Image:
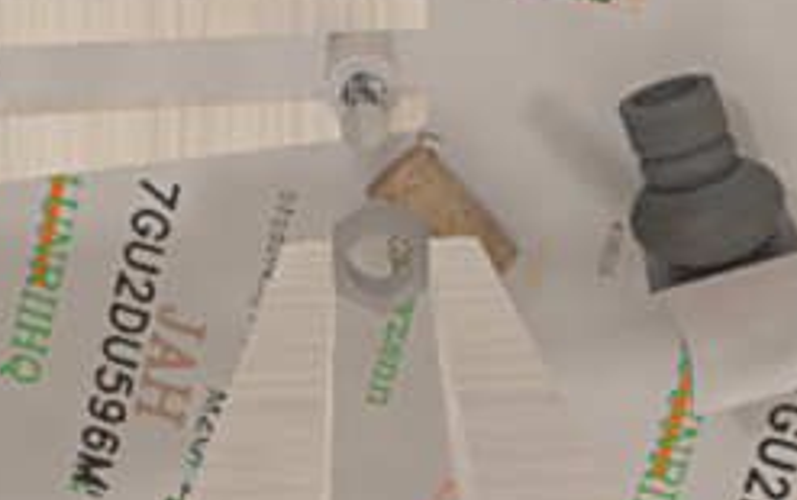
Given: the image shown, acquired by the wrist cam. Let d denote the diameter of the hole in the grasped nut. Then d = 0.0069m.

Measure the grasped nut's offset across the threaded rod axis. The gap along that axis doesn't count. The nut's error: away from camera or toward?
Away from the camera.
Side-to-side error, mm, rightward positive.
0.9 mm
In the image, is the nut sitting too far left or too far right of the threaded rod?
Right
